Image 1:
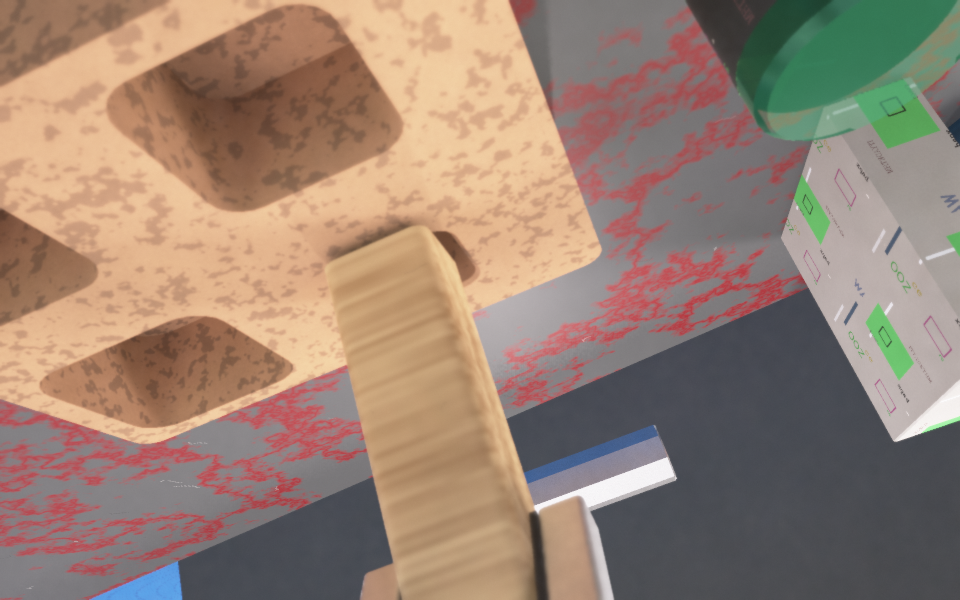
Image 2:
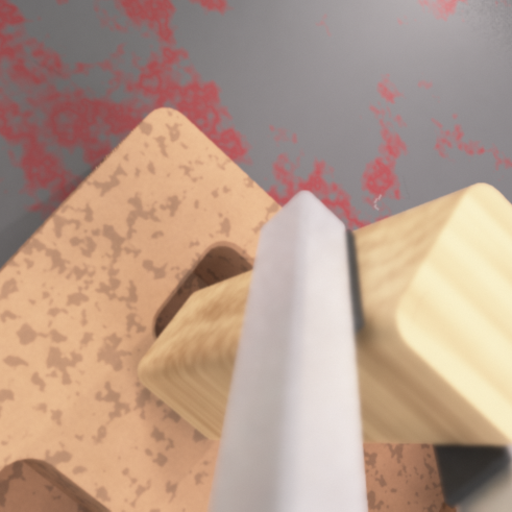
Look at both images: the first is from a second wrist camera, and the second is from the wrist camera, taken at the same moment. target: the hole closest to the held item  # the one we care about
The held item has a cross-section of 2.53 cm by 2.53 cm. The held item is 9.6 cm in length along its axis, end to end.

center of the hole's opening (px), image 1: [411, 277]
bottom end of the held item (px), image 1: [392, 267]
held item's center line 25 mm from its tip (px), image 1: [419, 363]
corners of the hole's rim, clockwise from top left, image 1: [332, 276], [445, 227], [482, 277], [381, 319]
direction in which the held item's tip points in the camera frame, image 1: [-0.28, -0.85, 0.45]
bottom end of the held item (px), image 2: [209, 363]
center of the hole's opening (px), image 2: [231, 322]
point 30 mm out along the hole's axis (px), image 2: [292, 305]
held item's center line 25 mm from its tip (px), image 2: [258, 354]
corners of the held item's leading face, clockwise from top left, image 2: [200, 283], [280, 354], [218, 447], [130, 373]
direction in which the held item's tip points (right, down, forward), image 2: [-0.49, 0.23, 0.84]
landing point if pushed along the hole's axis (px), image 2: [204, 364]
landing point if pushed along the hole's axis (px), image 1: [390, 258]
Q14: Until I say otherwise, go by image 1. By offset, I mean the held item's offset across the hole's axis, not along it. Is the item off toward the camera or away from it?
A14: toward
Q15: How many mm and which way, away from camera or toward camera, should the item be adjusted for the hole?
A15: 11 mm away from the camera.
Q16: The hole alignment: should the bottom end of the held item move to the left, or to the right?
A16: right
